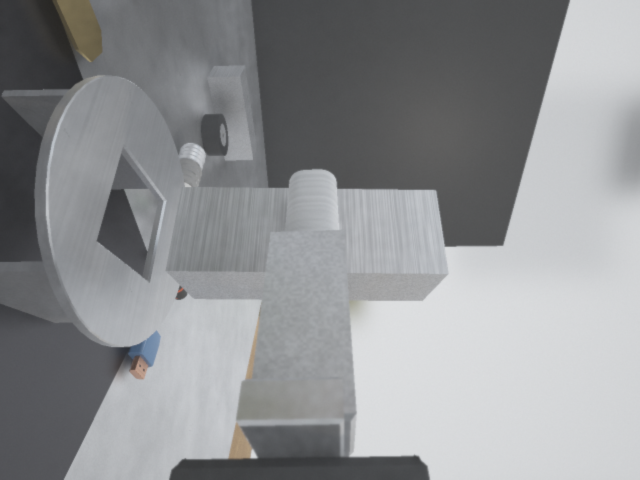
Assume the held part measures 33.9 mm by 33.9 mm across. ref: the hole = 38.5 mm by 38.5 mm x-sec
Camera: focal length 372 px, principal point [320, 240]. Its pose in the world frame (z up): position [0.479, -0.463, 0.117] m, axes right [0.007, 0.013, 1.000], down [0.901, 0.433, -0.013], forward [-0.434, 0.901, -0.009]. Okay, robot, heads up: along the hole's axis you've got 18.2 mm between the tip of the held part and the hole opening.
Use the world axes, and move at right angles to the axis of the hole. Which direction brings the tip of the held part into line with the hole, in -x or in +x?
-x
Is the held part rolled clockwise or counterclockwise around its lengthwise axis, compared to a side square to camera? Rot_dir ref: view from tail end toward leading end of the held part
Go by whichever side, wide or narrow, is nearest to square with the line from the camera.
clockwise
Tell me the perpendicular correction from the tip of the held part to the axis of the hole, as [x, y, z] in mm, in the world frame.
[-8.7, -8.4, 0.0]
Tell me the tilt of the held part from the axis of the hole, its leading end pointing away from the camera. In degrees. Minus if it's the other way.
-1
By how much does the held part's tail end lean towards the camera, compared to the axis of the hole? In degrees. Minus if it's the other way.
-1
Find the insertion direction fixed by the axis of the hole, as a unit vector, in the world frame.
[0.00, 0.00, -1.00]
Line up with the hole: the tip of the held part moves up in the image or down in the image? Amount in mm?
11.6 mm up
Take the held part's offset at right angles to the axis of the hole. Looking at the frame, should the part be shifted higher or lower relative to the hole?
Higher
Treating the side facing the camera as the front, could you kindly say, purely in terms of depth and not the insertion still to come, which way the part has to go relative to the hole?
Toward the front
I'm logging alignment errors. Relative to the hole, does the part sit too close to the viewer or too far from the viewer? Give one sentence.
It sits too far from the viewer.
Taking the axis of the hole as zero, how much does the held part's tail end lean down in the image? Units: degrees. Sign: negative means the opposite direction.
1
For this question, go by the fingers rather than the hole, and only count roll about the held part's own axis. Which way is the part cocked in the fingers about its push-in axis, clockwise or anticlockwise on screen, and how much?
anticlockwise, 19°
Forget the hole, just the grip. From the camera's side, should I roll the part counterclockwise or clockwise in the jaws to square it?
clockwise
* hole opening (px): [137, 217]
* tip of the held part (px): [188, 246]
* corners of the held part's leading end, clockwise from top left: [181, 186], [205, 227], [194, 299], [165, 271]
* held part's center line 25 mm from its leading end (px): [250, 246]
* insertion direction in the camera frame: [-1.00, 0.01, 0.01]
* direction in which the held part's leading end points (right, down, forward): [-1.00, -0.01, -0.02]
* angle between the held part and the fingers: 90°
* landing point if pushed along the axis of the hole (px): [142, 246]
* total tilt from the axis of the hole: 2°
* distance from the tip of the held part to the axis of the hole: 12.1 mm
